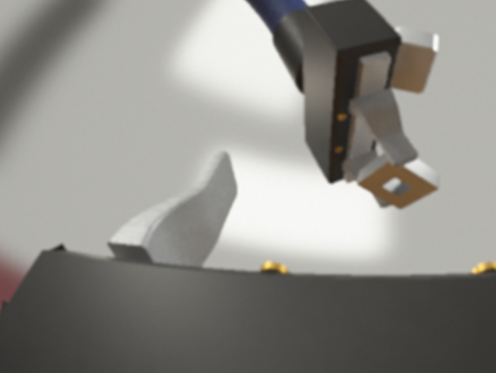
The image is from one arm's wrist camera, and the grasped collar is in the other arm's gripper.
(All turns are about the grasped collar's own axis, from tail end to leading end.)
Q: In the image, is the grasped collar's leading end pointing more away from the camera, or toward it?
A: toward
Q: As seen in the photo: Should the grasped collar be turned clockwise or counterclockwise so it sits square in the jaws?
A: counterclockwise
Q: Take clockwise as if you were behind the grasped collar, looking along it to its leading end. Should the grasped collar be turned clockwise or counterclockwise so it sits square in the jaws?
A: clockwise
